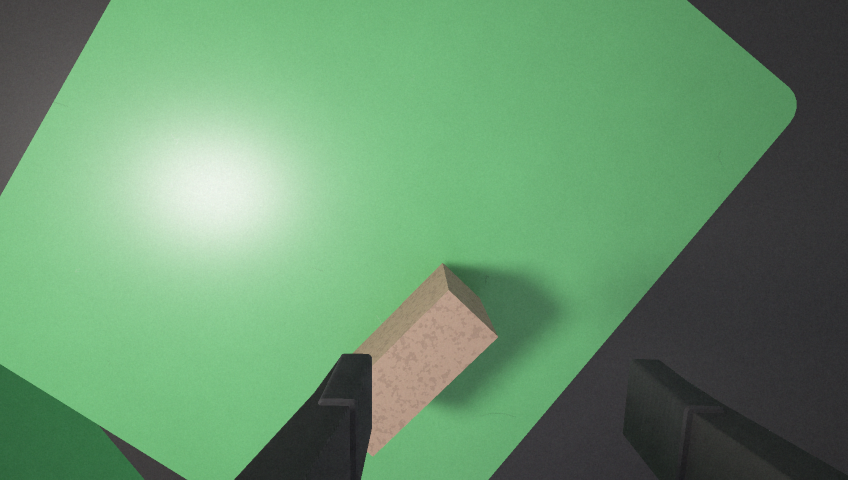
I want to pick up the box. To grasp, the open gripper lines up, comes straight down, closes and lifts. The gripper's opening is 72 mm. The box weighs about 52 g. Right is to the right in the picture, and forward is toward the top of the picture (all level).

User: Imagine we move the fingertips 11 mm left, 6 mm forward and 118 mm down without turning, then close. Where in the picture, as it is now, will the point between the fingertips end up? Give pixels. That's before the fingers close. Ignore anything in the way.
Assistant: (441, 276)

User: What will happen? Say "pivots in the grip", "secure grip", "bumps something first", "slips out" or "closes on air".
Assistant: slips out

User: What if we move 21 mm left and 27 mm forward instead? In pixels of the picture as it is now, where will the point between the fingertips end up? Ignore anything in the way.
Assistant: (425, 304)

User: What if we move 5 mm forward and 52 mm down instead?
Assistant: (475, 314)
